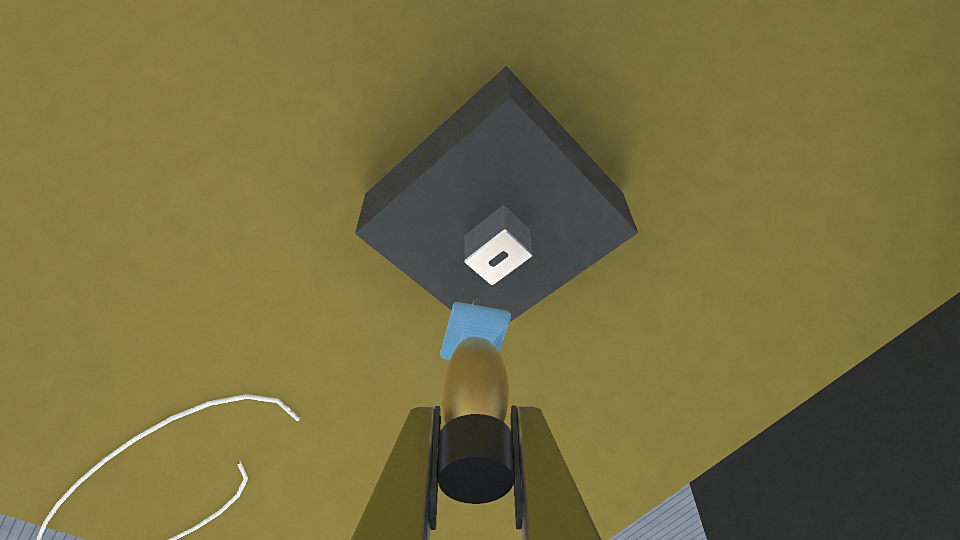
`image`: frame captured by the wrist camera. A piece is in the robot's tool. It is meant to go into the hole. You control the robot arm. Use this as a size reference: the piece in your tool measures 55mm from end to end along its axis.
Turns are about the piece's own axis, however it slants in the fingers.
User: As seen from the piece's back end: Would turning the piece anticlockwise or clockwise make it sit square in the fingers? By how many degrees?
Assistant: 13.1 degrees anticlockwise
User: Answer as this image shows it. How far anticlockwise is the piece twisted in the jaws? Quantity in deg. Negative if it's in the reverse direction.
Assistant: -13.1
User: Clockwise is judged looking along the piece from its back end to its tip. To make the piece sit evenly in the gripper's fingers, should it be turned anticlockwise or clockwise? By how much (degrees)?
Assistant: 13.1 degrees anticlockwise
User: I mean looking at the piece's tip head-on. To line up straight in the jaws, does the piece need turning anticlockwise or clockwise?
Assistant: clockwise
